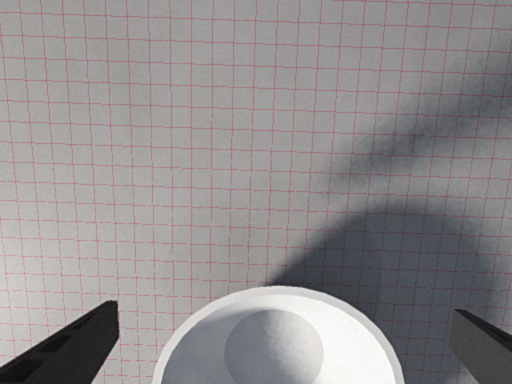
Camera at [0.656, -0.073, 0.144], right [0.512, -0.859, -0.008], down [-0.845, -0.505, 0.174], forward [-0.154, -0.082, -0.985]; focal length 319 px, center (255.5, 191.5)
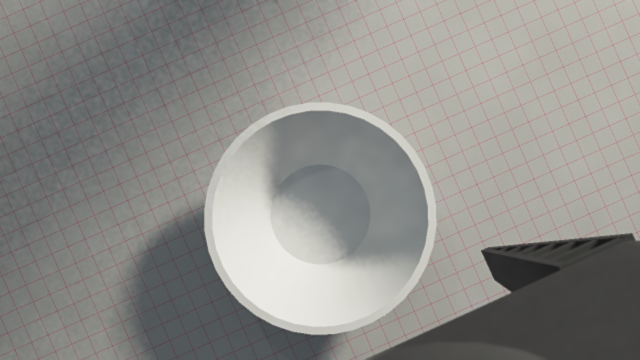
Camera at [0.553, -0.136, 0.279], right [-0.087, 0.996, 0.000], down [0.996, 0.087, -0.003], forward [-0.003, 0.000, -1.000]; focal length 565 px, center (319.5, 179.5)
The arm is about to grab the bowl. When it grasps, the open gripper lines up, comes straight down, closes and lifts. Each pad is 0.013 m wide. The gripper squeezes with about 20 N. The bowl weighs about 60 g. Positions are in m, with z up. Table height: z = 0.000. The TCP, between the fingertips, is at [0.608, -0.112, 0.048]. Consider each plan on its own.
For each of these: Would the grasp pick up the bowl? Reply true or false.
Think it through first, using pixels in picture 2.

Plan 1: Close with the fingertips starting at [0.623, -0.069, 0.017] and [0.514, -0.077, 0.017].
Open fingertips: [450, 344] and [453, 109]
Their height above the table: 0.017 m
Way in: clear.
Between the pads: nothing. They close 0.004 m to the side of it.
Answer: false

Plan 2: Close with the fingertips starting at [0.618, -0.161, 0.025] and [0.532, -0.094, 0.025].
Open fingertips: [251, 321] and [415, 143]
Their height above the table: 0.025 m
Way in: clear.
The fingers overlap it by 0.008 m from their tips.
Width at the pads: 0.099 m
Once gripped, the pads press on it about 10° from head-on.
Weight: about 60 g
Center of mass: [320, 215], 0.009 m horizontally from the middle of where it's gripped
The pads can hold that.
Answer: true

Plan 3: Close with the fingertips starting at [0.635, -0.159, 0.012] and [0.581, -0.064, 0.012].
Open fingertips: [255, 349] and [464, 254]
Their height above the table: 0.012 m
Way in: clear.
The fingers overlap it by 0.021 m from their tips.
They meet a corner or a slope.
That's too steep for friction to hold.
Answer: false

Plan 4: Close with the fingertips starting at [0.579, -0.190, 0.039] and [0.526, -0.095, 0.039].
Open fingertips: [187, 232] and [421, 126]
Their height above the table: 0.039 m
Way in: clear.
Between the pads: nothing. They close 0.006 m short of it.
Answer: false

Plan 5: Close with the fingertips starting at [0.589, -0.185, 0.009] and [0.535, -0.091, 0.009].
Open fingertips: [209, 246] and [417, 152]
Their height above the table: 0.009 m
Way in: clear.
The fingers overlap it by 0.024 m from their tips.
Width at the pads: 0.100 m
Once gripped, the pads press on it about 5° from head-on.
Weight: about 60 g
Center of mass: [320, 215], 0.008 m horizontally from the middle of where it's gripped
The pads can hold that.
Answer: true

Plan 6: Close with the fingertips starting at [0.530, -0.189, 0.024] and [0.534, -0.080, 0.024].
Open fingertips: [205, 120] and [445, 149]
Their height above the table: 0.024 m
Way in: clear.
The fingers overlap it by 0.009 m from their tips.
They meet a corner or a slope.
That's too steep for friction to hold.
Answer: false

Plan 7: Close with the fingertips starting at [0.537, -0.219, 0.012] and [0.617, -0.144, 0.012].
Open fingertips: [147, 133] and [289, 314]
Their height above the table: 0.012 m
Way in: a finger hits the bowl at [285, 327].
Answer: false

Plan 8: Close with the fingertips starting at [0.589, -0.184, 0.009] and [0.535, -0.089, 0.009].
Open fingertips: [212, 248] and [420, 153]
Their height above the table: 0.009 m
Way in: clear.
The fingers overlap it by 0.024 m from their tips.
Width at the pads: 0.100 m
Once gripped, the pads press on it about 5° from head-on.
Weight: about 60 g
Center of mass: [320, 215], 0.007 m horizontally from the middle of where it's gripped
The pads can hold that.
Answer: true
